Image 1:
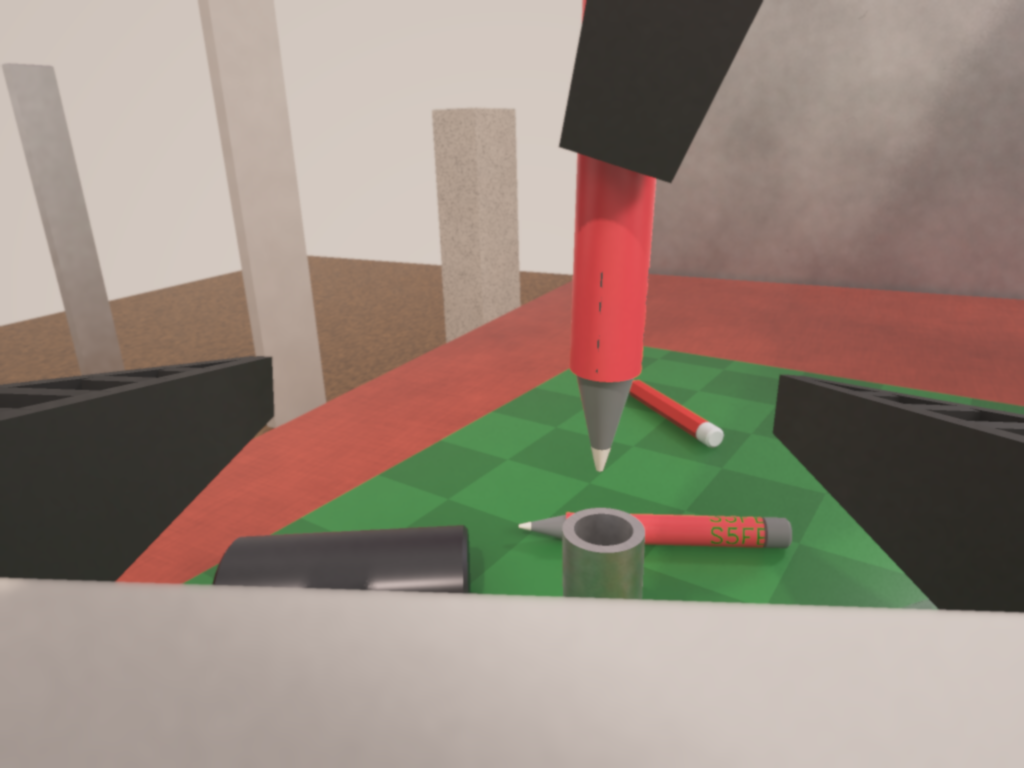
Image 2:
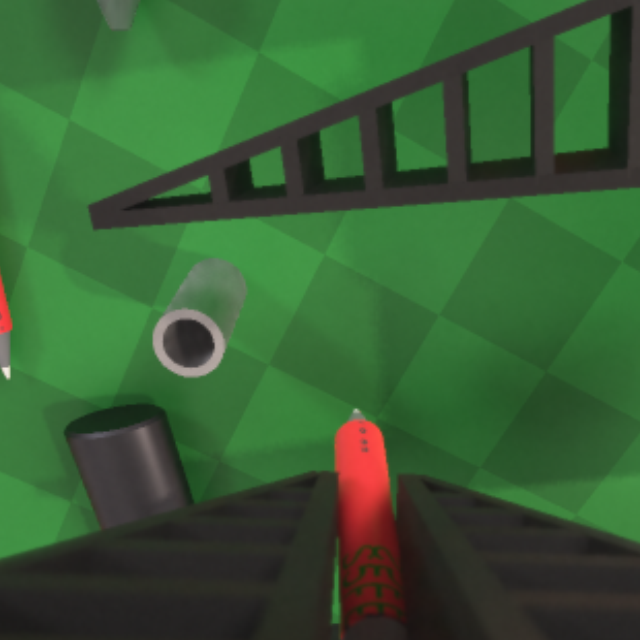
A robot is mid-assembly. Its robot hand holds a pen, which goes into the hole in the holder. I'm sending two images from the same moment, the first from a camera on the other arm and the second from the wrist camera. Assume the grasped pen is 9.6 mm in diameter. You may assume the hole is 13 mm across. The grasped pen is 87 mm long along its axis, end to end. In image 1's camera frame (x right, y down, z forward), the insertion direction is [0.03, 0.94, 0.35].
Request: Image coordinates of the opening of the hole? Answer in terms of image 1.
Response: [603, 529]
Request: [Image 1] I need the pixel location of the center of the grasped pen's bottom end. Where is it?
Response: [599, 469]
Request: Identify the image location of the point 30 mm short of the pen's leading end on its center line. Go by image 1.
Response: [611, 264]
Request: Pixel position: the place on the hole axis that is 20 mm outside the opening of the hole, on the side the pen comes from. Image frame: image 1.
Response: [605, 446]
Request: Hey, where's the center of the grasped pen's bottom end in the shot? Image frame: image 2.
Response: [356, 410]
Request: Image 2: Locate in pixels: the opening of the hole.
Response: [188, 343]
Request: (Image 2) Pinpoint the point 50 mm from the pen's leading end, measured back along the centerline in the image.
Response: [366, 531]
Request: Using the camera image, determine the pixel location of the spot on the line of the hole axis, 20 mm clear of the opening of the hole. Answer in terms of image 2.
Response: [172, 374]
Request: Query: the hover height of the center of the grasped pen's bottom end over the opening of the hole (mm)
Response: 36.5 mm
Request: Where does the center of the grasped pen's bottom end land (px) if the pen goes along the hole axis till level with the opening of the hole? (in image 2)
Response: [357, 349]
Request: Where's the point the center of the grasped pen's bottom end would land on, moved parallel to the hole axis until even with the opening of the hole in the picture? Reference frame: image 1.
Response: [595, 670]
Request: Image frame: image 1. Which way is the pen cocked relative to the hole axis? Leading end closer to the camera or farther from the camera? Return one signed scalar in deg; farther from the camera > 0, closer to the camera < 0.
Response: +2
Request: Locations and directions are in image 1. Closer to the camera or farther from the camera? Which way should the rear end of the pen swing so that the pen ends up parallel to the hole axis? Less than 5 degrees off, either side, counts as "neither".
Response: neither
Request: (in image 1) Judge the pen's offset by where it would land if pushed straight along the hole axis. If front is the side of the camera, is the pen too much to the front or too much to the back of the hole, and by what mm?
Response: Too much to the front, 42.5 mm.
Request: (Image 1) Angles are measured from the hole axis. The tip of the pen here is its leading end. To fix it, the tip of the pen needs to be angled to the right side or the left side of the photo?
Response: It needs to be angled to the right side.
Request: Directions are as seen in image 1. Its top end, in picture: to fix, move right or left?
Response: left
